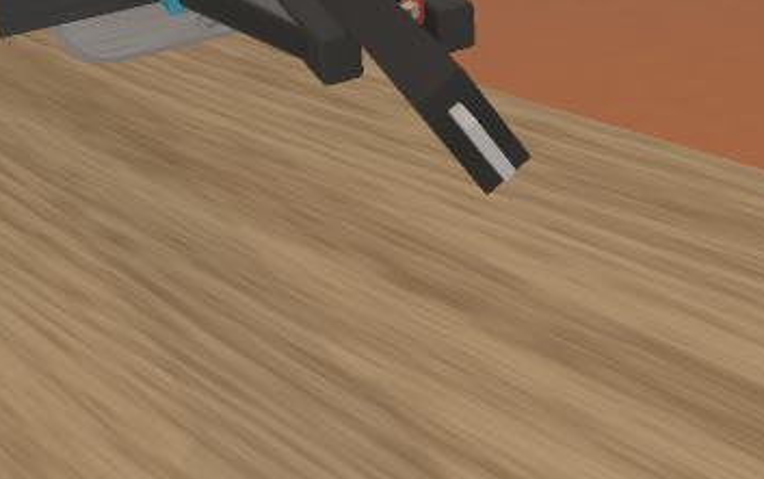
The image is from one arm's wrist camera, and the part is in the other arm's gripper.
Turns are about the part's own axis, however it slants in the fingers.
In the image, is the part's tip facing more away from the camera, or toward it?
Toward
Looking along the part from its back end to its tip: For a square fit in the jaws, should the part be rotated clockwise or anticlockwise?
Anticlockwise
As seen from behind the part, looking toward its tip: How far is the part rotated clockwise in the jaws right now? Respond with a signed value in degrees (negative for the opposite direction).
30
